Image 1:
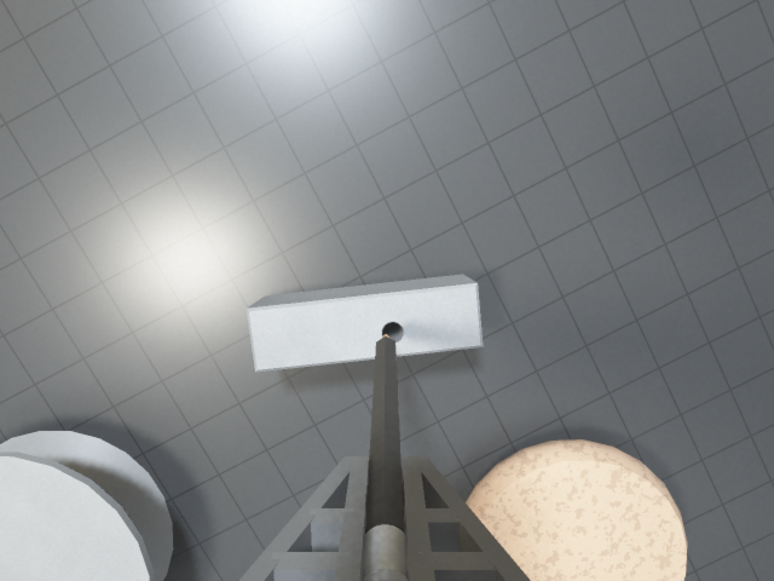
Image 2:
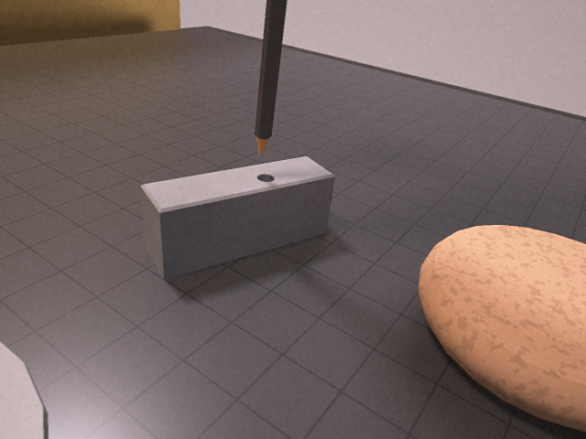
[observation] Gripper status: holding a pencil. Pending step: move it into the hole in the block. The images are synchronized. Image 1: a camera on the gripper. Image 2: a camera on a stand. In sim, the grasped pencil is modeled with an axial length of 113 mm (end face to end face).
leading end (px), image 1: x=386, y=334
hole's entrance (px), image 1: x=392, y=332
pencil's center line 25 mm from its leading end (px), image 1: x=386, y=362
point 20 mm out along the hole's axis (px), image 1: x=394, y=345
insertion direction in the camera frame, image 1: [-0.02, -0.13, 0.99]
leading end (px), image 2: x=260, y=158
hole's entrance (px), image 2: x=265, y=177
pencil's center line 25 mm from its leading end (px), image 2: x=266, y=106
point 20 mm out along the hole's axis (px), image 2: x=268, y=136
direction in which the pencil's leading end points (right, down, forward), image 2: [-0.13, 0.78, 0.61]
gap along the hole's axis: 9.3 mm
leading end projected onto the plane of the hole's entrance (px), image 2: x=259, y=177
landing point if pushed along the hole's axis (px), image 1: x=385, y=329

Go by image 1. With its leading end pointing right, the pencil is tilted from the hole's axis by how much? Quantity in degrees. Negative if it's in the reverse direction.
+1

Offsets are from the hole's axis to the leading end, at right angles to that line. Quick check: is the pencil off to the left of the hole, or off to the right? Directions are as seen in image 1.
It's off to the left.

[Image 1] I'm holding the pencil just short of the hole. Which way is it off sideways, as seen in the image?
Left.

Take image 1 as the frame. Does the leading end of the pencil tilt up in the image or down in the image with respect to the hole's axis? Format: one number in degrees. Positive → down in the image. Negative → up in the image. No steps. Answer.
-7

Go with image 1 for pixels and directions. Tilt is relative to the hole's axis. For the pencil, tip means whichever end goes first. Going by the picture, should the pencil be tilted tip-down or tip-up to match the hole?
tip-down

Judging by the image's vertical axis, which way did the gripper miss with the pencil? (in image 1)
Up

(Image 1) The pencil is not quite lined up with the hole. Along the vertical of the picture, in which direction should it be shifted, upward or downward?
Downward

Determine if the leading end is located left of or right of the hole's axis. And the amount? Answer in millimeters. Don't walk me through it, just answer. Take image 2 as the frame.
3.0 mm left
